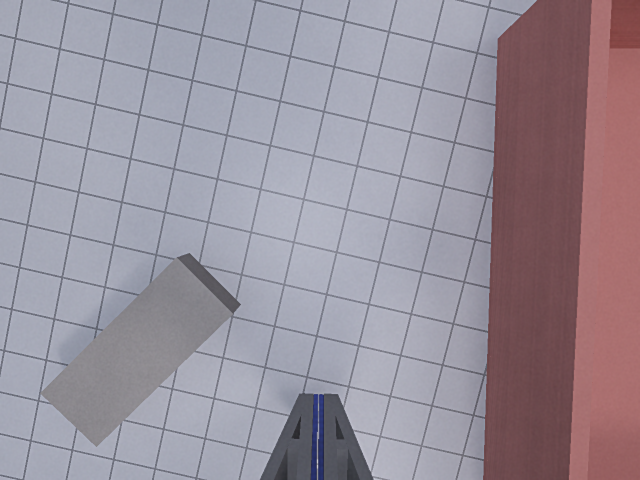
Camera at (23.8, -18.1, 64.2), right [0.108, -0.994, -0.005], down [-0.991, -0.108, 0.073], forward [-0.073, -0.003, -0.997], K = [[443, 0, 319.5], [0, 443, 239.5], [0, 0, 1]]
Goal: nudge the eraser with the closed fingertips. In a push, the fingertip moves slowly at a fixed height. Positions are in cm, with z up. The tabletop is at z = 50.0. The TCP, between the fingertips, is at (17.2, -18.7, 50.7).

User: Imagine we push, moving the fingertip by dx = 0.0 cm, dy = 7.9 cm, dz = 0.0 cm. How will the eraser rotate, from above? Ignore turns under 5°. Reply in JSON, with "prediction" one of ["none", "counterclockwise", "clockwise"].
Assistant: {"prediction": "clockwise"}

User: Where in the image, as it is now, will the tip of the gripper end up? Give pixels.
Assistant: (67, 391)

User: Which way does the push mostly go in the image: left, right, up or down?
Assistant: left

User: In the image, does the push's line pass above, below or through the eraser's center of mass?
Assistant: Below it

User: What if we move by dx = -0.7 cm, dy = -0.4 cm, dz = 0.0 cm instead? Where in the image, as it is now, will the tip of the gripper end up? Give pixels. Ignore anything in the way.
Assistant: (328, 440)
